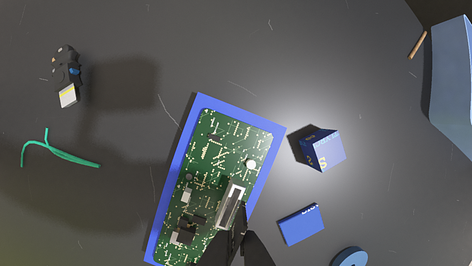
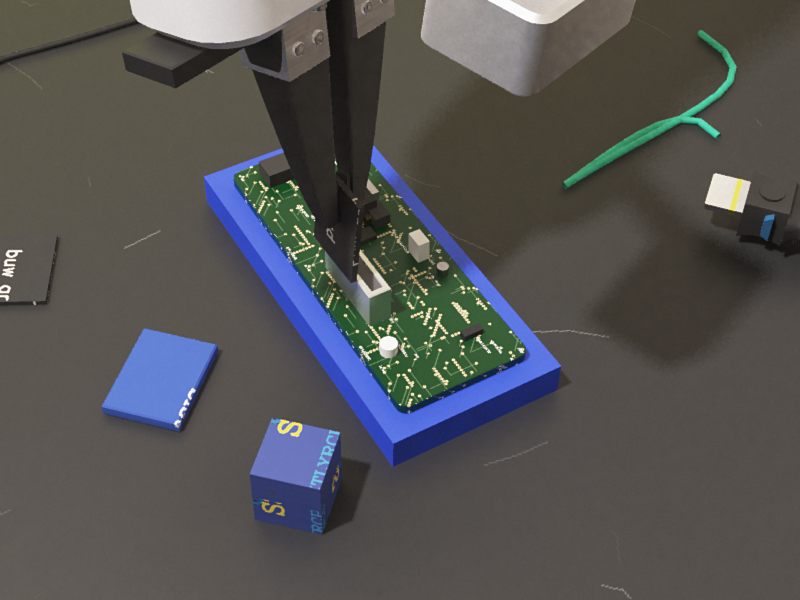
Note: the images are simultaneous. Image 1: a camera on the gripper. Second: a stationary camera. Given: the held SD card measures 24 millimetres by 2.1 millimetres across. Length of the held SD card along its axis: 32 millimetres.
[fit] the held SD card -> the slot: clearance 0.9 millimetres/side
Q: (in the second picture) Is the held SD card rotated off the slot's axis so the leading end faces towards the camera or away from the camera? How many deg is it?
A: towards, 2°
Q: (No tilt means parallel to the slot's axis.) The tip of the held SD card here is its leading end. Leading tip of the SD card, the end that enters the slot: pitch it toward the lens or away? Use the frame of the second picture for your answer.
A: Away
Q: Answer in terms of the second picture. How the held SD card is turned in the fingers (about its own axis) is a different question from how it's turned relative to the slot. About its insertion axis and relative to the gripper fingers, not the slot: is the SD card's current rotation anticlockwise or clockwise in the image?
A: clockwise
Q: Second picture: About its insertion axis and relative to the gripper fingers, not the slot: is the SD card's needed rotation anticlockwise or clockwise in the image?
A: anticlockwise
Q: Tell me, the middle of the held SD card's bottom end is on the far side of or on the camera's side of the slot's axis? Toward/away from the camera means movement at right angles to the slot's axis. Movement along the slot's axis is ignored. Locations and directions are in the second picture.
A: far side
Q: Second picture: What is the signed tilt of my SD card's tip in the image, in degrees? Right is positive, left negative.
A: -5°
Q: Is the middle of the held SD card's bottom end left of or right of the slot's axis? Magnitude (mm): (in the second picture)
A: left, 7.2 mm
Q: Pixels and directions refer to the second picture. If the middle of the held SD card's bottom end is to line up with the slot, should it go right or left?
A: right
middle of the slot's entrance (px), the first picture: [230, 208]
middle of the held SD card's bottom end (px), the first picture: [236, 218]
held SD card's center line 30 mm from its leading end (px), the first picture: [236, 245]
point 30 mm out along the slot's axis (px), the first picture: [233, 236]
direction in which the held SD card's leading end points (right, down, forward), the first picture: [0.00, -0.02, 1.00]
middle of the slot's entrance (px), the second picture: [357, 262]
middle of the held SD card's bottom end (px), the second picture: [334, 259]
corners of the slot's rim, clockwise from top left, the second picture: [332, 240], [343, 235], [382, 286], [371, 290]
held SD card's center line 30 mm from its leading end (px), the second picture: [341, 188]
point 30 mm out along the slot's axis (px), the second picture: [356, 194]
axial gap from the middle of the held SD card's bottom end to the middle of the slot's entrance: 0.4 mm
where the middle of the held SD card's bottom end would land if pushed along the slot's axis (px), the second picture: [334, 259]
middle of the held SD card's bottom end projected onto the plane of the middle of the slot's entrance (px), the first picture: [236, 218]
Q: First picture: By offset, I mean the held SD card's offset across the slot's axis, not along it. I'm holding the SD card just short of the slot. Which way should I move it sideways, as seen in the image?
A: Left.
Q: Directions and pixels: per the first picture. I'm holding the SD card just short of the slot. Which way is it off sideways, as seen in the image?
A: Right.
